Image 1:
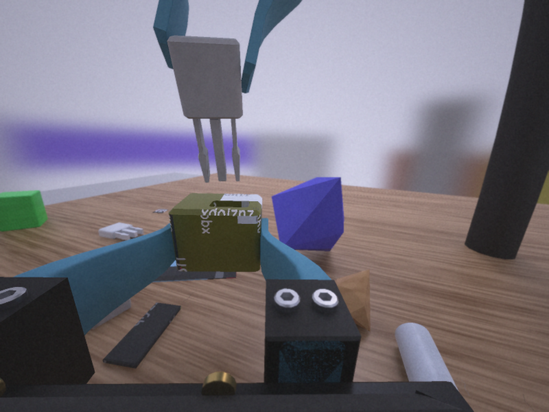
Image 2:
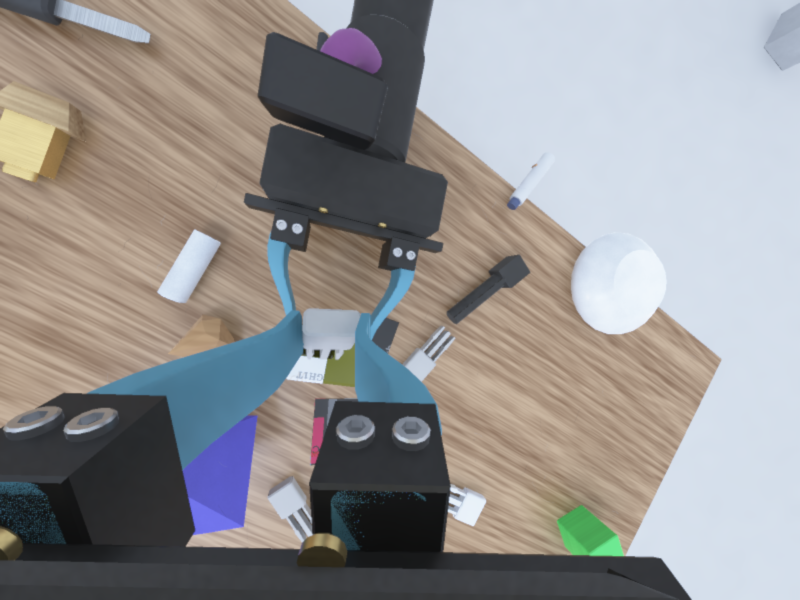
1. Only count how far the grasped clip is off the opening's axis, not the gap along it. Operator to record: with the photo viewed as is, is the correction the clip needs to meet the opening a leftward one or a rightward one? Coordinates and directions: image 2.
Leftward

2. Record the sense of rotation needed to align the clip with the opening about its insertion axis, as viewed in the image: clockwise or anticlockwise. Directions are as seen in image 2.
clockwise

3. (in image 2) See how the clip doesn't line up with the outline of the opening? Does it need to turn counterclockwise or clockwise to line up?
clockwise

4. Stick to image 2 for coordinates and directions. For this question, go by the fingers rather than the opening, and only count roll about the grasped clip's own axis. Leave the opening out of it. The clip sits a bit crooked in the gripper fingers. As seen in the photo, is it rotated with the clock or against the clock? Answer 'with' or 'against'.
against

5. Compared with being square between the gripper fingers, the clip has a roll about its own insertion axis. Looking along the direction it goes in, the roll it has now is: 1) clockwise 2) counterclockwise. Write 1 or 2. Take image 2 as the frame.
2

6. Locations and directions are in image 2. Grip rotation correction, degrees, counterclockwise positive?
-5°

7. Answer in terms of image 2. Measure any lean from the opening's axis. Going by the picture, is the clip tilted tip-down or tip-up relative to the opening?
tip-down

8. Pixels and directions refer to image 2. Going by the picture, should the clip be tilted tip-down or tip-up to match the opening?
tip-up

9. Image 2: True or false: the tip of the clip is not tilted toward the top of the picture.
True

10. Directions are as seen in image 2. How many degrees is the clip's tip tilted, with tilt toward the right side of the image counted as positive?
-3°

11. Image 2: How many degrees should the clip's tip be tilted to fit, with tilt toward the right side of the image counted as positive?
3°
